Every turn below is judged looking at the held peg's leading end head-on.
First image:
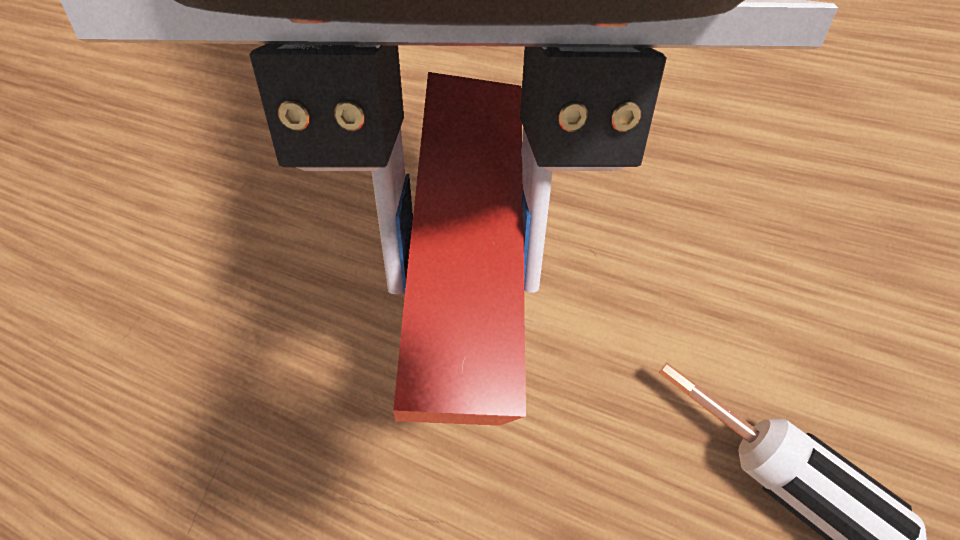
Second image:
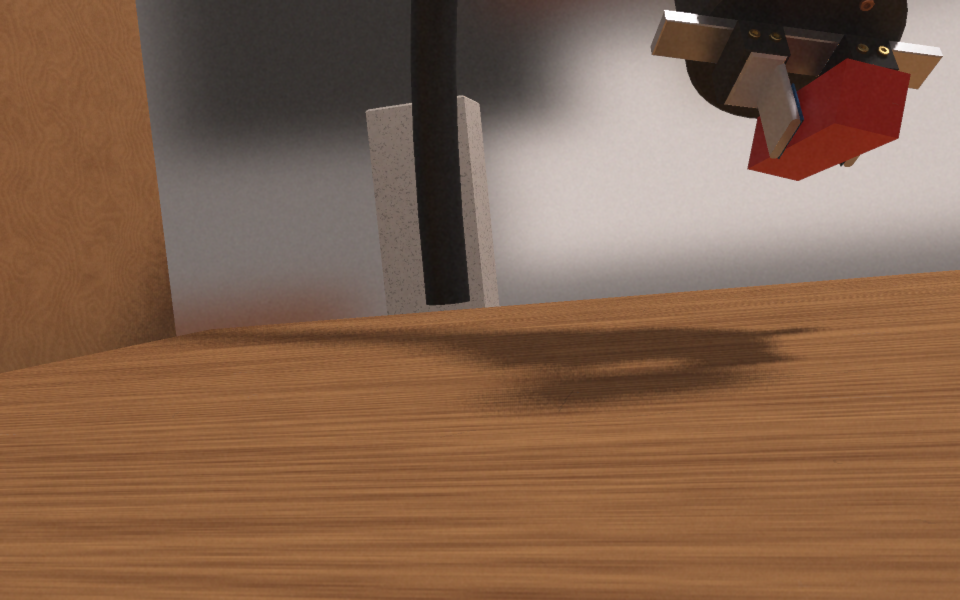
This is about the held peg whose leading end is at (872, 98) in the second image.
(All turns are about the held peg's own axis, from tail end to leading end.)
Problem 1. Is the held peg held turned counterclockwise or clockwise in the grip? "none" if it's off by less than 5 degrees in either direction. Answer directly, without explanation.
clockwise
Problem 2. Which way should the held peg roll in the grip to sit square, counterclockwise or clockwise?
counterclockwise
